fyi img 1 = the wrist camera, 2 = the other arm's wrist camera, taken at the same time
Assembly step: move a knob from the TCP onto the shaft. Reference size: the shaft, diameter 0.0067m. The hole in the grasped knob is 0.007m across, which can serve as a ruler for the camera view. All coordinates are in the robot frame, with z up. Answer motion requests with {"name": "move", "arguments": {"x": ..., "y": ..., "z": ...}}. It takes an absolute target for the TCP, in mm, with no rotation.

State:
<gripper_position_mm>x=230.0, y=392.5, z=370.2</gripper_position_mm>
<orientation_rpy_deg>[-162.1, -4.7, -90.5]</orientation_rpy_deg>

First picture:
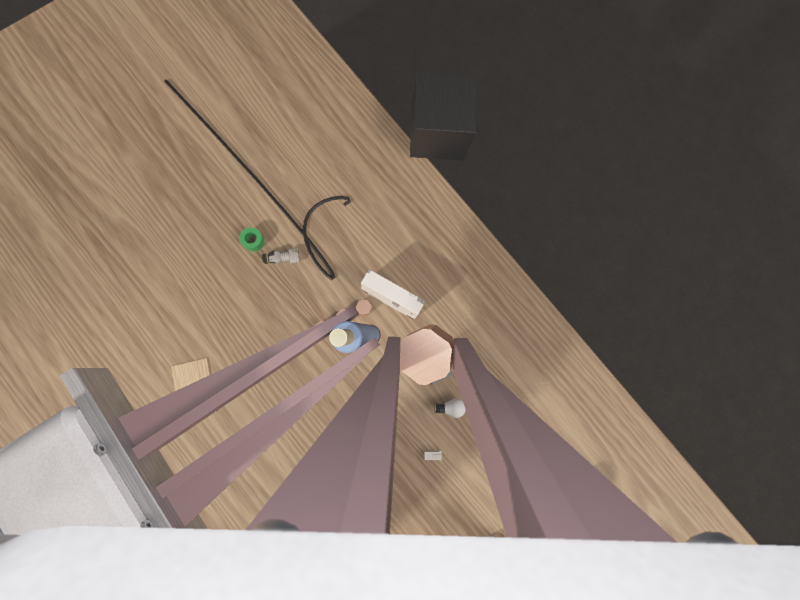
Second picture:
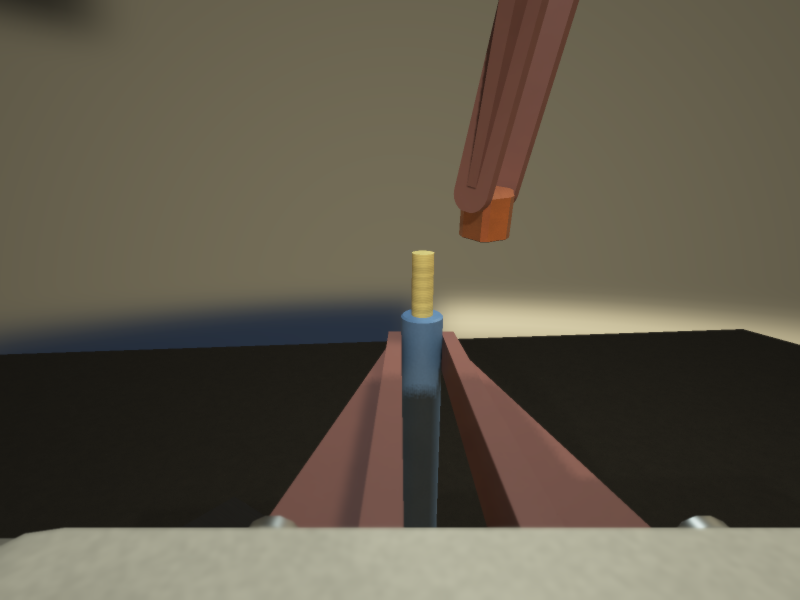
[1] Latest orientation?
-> [-162.1, -4.7, -90.5]

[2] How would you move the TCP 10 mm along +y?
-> {"name": "move", "arguments": {"x": 230.0, "y": 402.5, "z": 370.2}}
